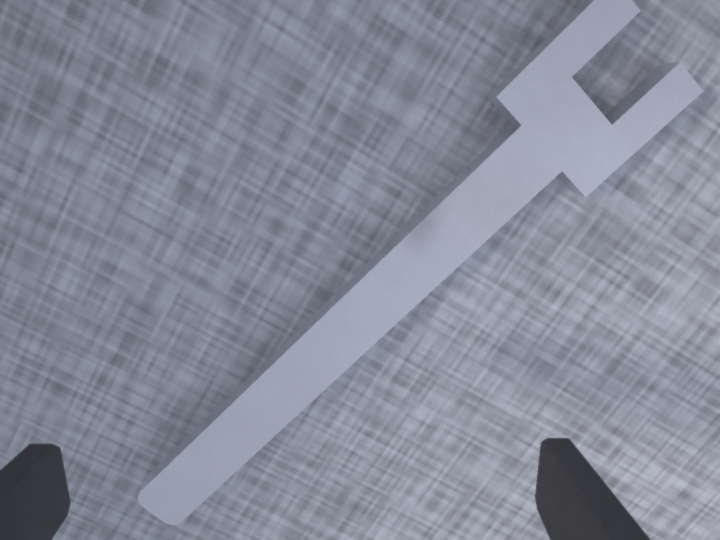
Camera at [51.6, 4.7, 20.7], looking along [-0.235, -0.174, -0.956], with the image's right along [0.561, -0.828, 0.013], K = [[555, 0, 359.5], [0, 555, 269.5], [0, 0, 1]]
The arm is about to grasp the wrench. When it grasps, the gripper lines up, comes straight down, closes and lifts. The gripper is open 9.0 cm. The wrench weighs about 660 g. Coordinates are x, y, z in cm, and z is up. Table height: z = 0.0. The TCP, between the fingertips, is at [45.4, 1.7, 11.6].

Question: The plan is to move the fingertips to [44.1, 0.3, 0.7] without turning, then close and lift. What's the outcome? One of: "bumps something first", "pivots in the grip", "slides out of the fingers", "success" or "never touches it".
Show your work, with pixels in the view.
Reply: Open fingertips: [222, 334] and [454, 332]
Their height above the table: 0.7 cm
Way in: clear.
The fingers overlap it by 0.6 cm from their tips.
Width at the pads: 4.6 cm
Once gripped, the pads press on it about 30° from head-on.
Weight: about 660 g
Center of mass: [397, 278], 3.1 cm horizontally from the middle of where it's gripped
That's more twist than the pads can resist.
Answer: pivots in the grip

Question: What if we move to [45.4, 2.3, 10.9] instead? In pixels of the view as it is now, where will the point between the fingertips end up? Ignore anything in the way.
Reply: [280, 434]

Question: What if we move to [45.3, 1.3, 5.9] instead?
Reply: [328, 354]

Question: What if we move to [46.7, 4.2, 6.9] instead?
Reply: [263, 274]
